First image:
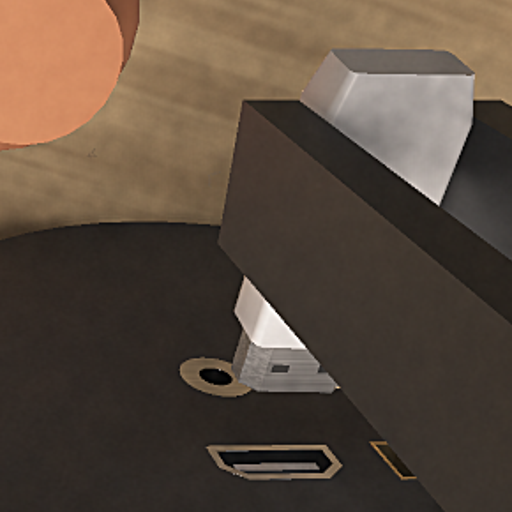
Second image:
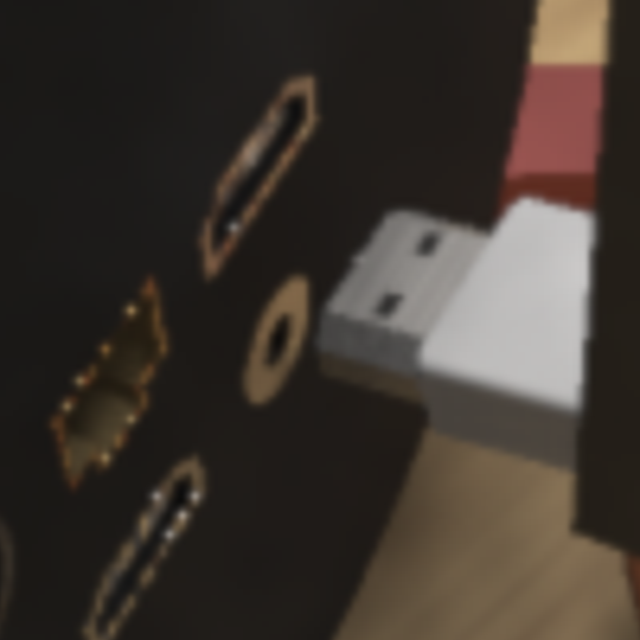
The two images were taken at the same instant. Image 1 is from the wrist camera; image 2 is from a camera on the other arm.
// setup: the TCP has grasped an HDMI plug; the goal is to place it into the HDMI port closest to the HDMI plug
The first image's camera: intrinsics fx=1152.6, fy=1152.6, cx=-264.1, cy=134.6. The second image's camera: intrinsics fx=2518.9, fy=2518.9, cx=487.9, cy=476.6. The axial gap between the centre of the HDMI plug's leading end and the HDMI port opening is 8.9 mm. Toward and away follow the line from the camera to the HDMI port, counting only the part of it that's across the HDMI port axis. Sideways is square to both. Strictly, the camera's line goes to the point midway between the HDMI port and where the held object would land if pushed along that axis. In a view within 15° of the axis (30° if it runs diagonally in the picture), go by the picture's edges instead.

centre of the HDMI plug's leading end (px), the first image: (288, 381)
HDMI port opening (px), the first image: (277, 461)
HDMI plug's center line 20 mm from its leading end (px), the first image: (329, 263)
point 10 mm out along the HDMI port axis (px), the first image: (290, 398)
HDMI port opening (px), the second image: (258, 165)
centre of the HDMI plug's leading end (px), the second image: (360, 282)
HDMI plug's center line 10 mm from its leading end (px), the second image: (486, 316)
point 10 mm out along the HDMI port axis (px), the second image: (387, 211)
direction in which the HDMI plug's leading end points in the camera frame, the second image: [-0.89, -0.26, 0.37]
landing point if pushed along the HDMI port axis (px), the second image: (248, 241)
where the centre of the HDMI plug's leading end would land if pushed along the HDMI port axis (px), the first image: (276, 436)

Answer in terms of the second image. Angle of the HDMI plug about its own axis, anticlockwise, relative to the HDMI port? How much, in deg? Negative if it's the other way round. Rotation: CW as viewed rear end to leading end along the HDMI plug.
-1

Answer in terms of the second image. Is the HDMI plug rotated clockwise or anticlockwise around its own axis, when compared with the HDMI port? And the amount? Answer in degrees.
1° clockwise

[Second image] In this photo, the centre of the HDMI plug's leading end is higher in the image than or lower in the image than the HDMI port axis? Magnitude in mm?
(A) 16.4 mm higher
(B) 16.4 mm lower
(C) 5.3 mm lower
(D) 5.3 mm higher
C

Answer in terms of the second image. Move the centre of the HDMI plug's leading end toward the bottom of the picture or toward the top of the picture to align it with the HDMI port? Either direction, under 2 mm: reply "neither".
up

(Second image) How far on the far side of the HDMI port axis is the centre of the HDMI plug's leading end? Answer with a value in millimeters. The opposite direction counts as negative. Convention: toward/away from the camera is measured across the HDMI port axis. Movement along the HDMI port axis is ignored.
3.0

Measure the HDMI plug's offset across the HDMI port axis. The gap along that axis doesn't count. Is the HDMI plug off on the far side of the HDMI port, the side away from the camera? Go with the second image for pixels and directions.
Yes

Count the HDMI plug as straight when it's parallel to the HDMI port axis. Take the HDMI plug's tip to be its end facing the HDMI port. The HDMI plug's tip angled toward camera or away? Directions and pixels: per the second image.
away

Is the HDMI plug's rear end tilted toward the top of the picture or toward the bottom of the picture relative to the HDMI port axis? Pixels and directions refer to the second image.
up

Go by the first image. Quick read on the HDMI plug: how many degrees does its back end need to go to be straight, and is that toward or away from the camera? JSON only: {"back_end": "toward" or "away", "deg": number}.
{"back_end": "away", "deg": 7}

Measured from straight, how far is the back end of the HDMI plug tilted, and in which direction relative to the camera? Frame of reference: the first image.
7°, toward the camera
